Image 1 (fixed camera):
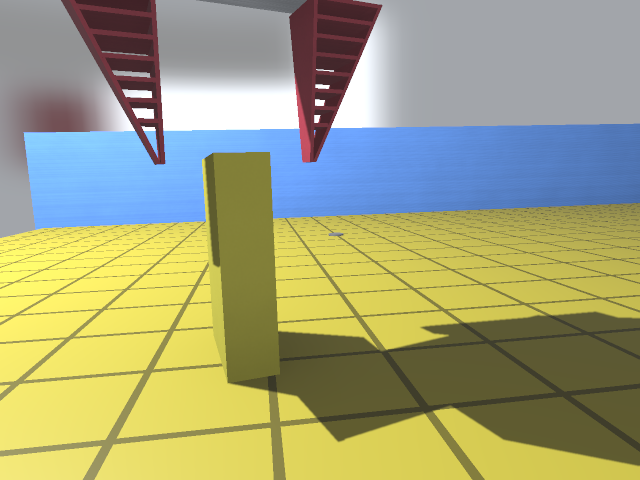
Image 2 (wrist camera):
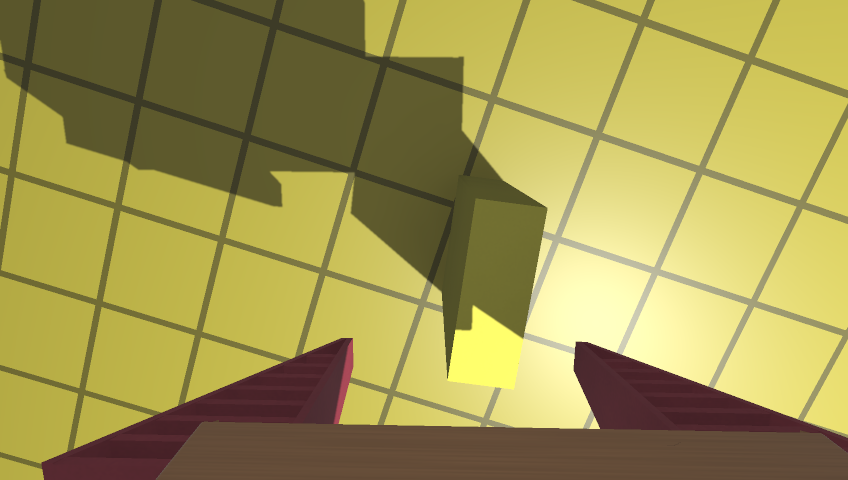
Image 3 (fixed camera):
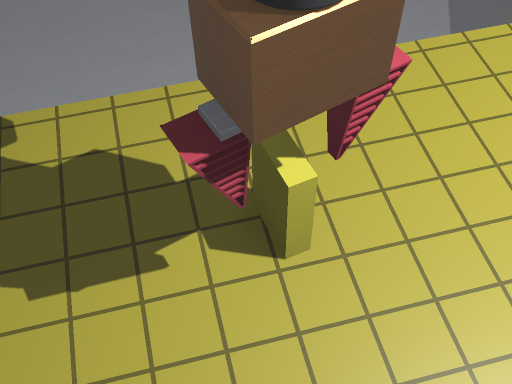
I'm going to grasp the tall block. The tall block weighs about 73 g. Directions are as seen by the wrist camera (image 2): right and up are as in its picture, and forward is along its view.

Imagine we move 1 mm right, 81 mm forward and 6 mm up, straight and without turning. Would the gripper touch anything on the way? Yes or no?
Yes
